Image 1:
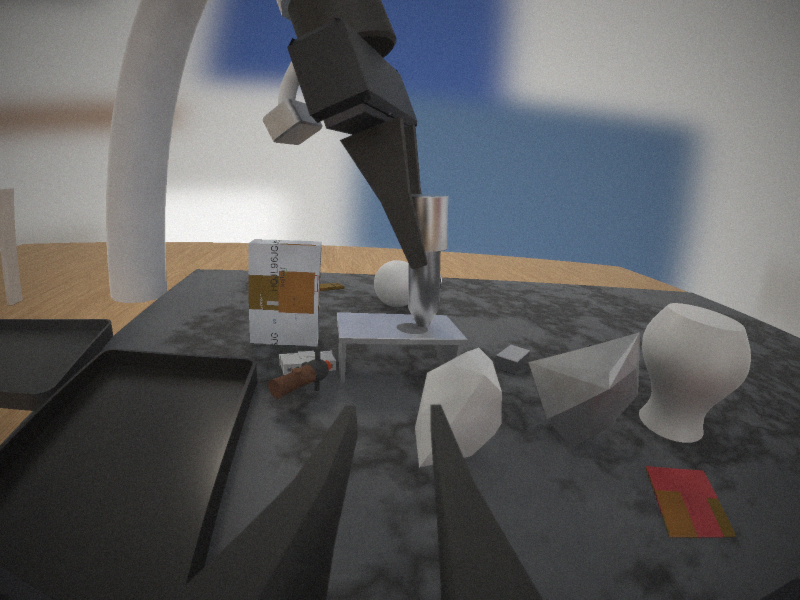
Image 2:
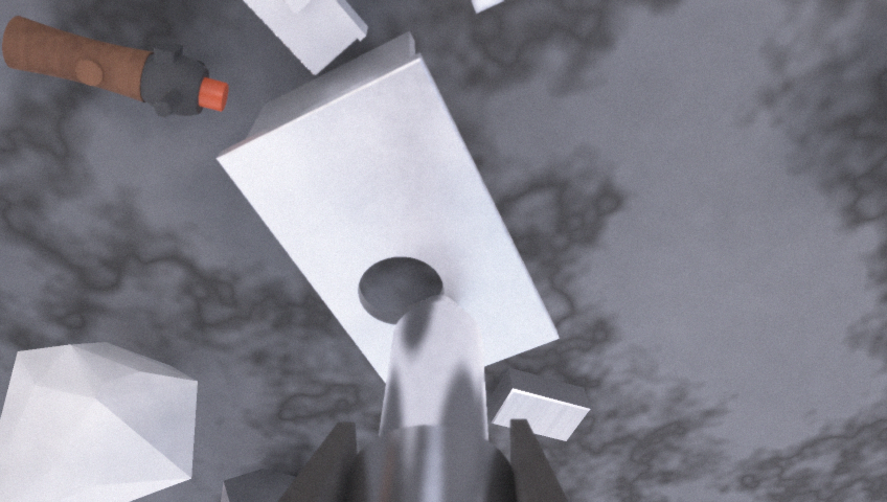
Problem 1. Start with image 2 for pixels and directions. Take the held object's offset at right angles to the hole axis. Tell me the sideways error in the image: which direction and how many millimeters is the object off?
Right, 9.9 mm
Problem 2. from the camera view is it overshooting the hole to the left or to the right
to the right
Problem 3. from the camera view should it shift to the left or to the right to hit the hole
to the left
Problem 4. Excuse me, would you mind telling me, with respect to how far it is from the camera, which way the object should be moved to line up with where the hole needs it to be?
Nearer the camera
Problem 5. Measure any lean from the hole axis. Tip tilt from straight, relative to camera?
4° away from the camera.
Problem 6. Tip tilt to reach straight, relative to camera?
4° toward the camera.
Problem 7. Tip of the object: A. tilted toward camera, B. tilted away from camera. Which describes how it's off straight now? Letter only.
B
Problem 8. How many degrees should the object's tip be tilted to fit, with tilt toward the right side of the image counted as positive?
-4°
